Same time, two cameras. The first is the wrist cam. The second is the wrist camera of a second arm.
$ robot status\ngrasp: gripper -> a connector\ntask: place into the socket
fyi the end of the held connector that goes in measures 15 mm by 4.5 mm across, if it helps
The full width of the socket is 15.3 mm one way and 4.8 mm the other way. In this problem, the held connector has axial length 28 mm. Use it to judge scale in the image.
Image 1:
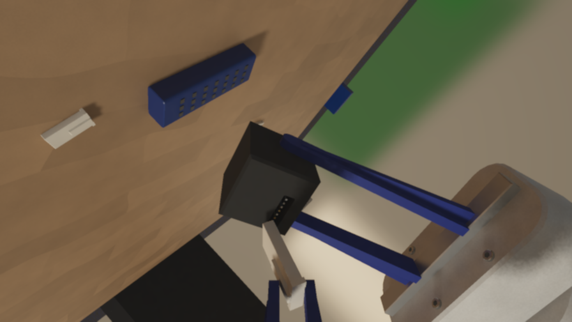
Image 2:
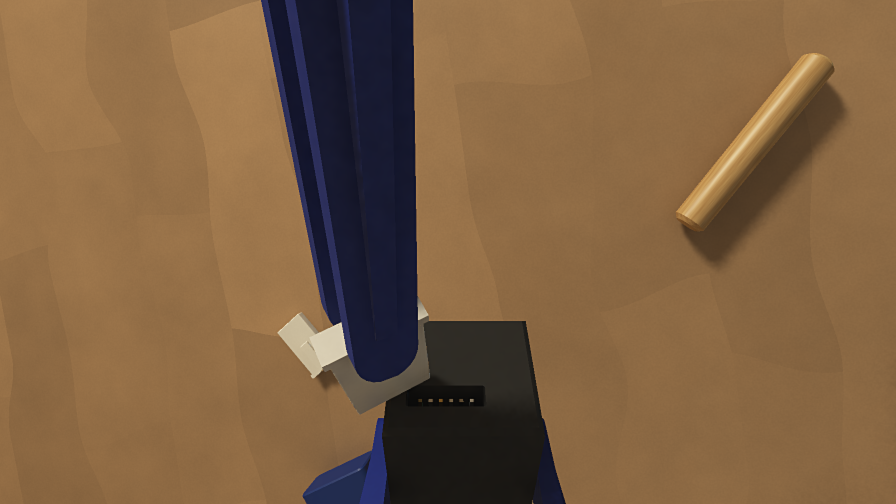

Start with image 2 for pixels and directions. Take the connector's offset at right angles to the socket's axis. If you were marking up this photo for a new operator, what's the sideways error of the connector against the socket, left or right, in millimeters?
Left, 10.4 mm
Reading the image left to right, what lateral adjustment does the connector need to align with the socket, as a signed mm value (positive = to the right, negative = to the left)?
+10.4 mm
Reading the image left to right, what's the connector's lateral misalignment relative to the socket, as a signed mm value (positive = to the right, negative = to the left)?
-10.4 mm
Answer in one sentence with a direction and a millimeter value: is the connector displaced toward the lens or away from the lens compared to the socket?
It is displaced 1.6 mm away from the lens.
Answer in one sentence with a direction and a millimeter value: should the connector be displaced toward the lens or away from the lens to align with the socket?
It should be displaced 1.6 mm toward the lens.
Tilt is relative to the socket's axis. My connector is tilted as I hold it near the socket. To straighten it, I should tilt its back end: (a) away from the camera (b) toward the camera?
a
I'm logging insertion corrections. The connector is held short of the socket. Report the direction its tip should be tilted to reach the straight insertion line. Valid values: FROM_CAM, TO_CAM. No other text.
TO_CAM
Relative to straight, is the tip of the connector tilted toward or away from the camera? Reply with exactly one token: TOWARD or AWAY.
AWAY
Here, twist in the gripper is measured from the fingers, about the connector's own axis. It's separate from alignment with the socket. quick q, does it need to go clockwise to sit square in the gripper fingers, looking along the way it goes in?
no
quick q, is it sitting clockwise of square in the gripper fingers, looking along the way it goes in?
yes
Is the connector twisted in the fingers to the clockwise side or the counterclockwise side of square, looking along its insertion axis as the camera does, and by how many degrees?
the clockwise side, 3 degrees
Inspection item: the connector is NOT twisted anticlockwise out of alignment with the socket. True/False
False
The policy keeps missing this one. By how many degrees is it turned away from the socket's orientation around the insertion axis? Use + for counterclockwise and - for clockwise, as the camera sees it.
28°
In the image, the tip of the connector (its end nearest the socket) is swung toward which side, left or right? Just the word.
right
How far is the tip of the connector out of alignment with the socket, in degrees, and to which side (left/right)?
3 degrees, right
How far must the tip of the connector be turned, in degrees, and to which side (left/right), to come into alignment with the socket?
3 degrees, left
